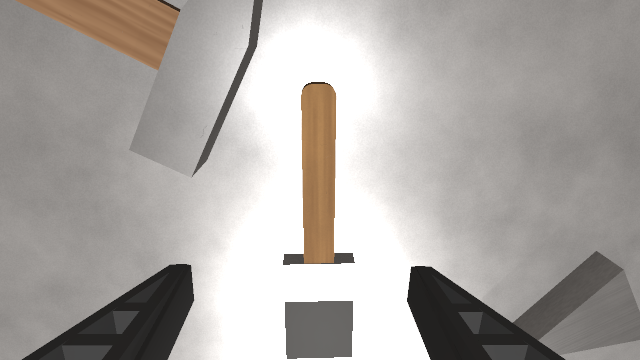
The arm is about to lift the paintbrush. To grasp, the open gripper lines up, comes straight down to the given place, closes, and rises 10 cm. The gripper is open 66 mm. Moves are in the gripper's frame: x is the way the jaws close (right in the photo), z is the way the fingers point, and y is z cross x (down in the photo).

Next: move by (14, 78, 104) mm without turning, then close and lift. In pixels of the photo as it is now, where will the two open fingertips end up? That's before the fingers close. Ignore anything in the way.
(272, 292) and (376, 293)

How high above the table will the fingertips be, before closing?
5 mm

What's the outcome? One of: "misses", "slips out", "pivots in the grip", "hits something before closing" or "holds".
holds

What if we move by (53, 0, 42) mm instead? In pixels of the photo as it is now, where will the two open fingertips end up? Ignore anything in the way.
(350, 223) and (506, 225)

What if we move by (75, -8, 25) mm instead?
(418, 225) and (592, 227)
